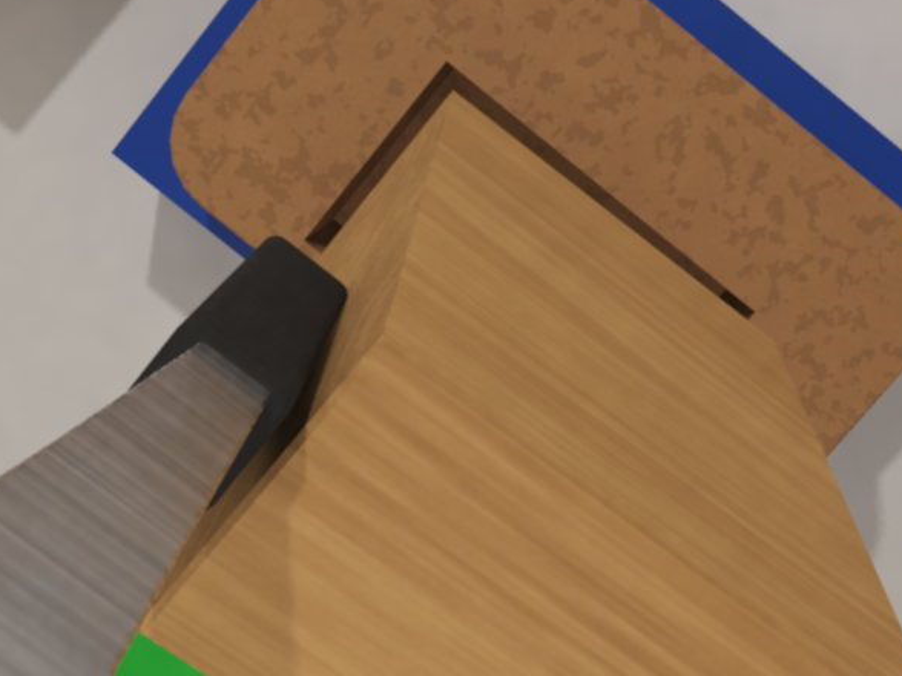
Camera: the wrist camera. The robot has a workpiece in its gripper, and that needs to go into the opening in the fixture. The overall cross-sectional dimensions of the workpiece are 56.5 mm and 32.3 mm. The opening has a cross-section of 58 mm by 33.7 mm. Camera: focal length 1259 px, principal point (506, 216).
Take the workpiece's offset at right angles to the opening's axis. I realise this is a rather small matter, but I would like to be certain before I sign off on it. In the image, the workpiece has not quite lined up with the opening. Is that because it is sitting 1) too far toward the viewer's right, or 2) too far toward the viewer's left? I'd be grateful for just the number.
1
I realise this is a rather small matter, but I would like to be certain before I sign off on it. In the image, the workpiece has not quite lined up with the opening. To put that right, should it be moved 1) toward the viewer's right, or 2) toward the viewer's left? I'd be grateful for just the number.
2
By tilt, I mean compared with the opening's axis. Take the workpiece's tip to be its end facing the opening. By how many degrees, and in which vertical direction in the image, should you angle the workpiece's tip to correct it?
11° down
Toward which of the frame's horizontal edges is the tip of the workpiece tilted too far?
Toward the top edge
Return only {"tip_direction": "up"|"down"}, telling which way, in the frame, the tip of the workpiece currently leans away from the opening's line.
{"tip_direction": "up"}
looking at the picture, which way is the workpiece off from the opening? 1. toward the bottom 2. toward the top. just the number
1
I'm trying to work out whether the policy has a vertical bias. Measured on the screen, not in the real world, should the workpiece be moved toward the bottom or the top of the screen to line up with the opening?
Top
